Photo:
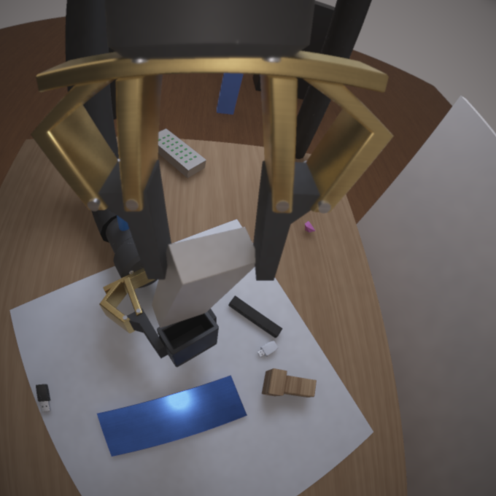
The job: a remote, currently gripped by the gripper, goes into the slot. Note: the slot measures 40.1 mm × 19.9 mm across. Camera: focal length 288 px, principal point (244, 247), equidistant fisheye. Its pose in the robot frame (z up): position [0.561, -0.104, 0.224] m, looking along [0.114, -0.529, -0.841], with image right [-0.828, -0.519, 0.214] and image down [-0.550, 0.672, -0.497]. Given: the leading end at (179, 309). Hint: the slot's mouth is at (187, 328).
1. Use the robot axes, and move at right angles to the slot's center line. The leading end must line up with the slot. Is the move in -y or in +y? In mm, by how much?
-y, 1.9 mm

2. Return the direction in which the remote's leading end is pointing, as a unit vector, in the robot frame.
[0.16, 0.03, -0.99]

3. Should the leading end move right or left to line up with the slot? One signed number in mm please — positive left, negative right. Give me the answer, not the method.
-5.0

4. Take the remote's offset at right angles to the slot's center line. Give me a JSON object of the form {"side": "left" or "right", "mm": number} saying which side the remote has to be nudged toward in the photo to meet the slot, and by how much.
{"side": "right", "mm": 5.0}

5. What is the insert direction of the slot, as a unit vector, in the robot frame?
[-0.16, 0.09, -0.98]

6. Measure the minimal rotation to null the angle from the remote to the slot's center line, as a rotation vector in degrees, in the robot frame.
[3, 18, 1]

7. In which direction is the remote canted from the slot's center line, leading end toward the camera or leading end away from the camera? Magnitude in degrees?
Away, 15.2 deg

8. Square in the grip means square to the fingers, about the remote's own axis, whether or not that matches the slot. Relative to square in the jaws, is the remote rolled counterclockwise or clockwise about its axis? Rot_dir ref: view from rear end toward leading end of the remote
Counterclockwise

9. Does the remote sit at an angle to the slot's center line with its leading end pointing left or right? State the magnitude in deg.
Left, 10.9 deg

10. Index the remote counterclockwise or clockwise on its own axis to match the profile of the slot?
Counterclockwise

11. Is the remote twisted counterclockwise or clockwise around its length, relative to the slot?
Clockwise

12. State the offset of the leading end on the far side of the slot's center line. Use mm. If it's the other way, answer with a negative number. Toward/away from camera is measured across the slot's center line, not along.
2.2

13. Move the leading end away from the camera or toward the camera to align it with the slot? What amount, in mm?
Toward, 2.2 mm
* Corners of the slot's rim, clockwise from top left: (162, 330), (200, 309), (212, 326), (173, 348)
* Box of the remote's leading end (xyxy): [151, 291, 205, 328]
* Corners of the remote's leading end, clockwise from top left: (151, 305), (197, 291), (205, 312), (159, 328)
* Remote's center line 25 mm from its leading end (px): (184, 301)
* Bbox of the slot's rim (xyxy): [162, 309, 212, 348]
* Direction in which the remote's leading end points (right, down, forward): [-0.36, 0.42, 0.83]
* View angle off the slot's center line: 23.5 deg
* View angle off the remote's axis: 15.9 deg
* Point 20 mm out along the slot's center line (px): (186, 318)
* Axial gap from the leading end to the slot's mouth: 34.7 mm
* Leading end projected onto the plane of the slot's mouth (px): (181, 326)
